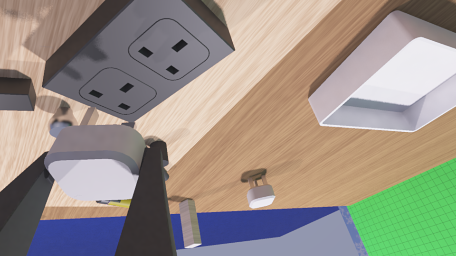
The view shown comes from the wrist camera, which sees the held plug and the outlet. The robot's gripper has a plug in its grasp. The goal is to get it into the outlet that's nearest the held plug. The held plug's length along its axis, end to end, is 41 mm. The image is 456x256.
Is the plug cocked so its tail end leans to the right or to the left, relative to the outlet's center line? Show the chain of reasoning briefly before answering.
Leading end at [116, 124]
30 mm back along its center line: [102, 164]
If it were straight, that would be at [117, 170]
The difference has a component of 14.9 px to the left
At about 2.07 px/mm, that's 14.9 / 2.07 = 7.2 mm
Its tail end leans asin(7.2 / 30) = 14° that way, so its leading end points to the right
Answer: left
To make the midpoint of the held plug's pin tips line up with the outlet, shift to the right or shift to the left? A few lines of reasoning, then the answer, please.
Leading end at [116, 124], outlet at [119, 93]
Gap along the axis ≈ 31.8 mm
Pushed straight in, it lands at [116, 84]
Its miss has a component of 3.3 px to the left
Scale that way ≈ 1.62 px/mm
Offset = 3.3 / 1.62 = 2.0 mm
Answer: right
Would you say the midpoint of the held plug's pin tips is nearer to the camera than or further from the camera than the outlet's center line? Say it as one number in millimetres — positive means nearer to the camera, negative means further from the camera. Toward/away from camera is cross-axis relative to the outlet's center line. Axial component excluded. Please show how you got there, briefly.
Leading end at [116, 124], outlet at [119, 93]
Gap along the axis ≈ 31.8 mm
Pushed straight in, it lands at [116, 84]
Its miss has a component of 8.9 px nearer to the camera
Scale that way ≈ 1.01 px/mm
Offset = 8.9 / 1.01 = 8.8 mm
Answer: +8.8
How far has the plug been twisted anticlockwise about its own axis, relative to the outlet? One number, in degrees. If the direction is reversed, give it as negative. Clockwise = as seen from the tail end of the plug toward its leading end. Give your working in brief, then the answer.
Across its leading end, its midline runs from [97, 125] to [136, 124]
Matched to the outlet, that would run from [104, 133] to [129, 115]
So it's rolled about 37° clockwise
Answer: -37
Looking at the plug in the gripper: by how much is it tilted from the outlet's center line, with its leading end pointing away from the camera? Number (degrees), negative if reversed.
+11
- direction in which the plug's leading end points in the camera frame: [-0.04, -0.70, 0.72]
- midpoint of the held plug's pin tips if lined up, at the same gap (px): [120, 132]
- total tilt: 18°
